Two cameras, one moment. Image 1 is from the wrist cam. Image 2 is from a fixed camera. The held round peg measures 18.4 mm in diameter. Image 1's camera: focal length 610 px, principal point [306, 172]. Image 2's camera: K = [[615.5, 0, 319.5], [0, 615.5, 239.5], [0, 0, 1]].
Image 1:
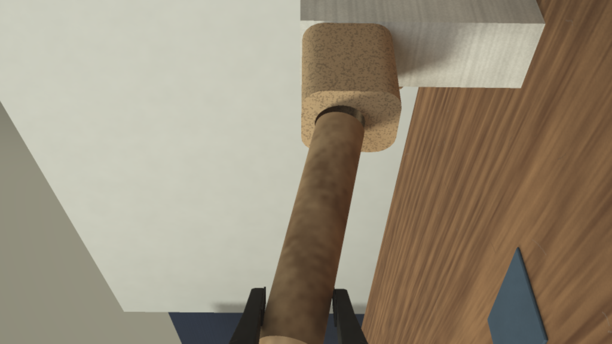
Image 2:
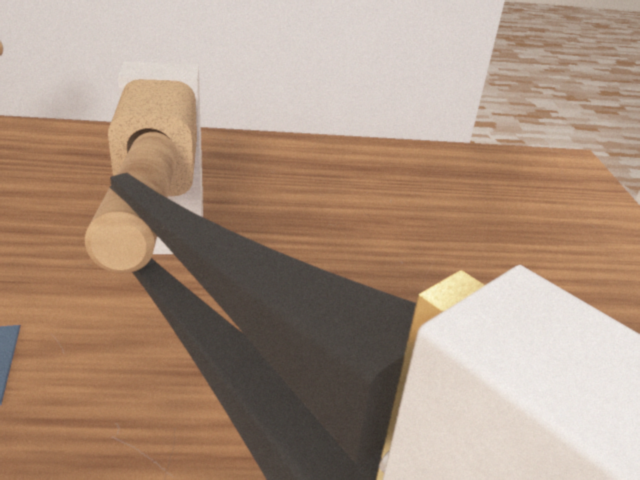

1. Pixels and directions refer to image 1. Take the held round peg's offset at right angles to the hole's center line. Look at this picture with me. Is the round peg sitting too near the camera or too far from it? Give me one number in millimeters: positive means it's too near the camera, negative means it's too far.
+2 mm
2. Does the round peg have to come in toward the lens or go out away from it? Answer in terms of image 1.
out
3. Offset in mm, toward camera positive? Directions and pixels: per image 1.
2 mm
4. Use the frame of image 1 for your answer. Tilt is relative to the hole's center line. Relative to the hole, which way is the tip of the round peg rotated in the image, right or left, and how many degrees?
Right, 11 degrees
